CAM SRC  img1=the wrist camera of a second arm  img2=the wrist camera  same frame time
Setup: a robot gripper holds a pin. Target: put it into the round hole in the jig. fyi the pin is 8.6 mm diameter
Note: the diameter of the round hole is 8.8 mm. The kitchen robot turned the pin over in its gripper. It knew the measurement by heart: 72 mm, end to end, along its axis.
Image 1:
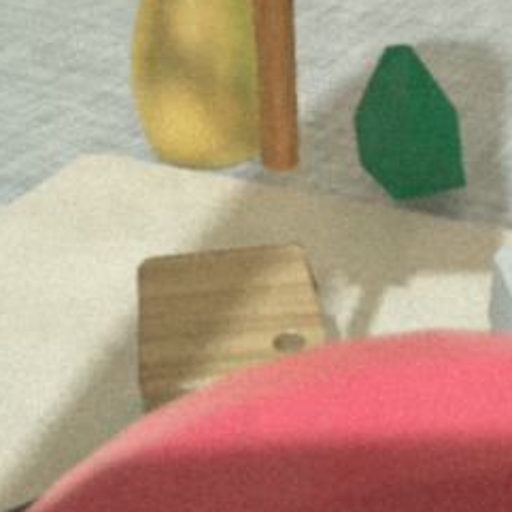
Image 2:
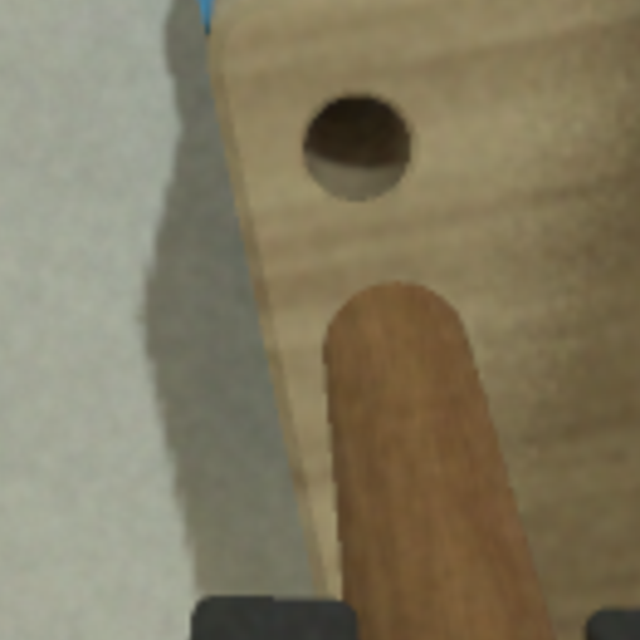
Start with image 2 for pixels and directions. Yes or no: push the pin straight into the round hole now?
Yes. It's lined up and straight, so push it straight in.
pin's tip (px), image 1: (280, 162)
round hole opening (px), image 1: (289, 340)
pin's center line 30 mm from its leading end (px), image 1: (274, 32)
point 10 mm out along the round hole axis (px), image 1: (287, 310)
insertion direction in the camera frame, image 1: [0.03, 0.78, 0.63]
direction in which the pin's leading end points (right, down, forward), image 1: [0.03, 0.77, 0.63]
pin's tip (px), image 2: (396, 352)
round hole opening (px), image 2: (357, 150)
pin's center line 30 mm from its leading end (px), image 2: (434, 561)
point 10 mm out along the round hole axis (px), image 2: (363, 179)
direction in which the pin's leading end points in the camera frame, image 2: [0.03, -0.26, 0.97]
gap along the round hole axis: 51.9 mm
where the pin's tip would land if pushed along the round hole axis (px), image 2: (357, 150)
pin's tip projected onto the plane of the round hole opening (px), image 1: (289, 340)
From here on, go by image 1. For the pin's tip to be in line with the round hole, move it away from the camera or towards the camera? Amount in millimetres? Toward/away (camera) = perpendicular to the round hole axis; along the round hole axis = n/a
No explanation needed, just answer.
0.0 mm
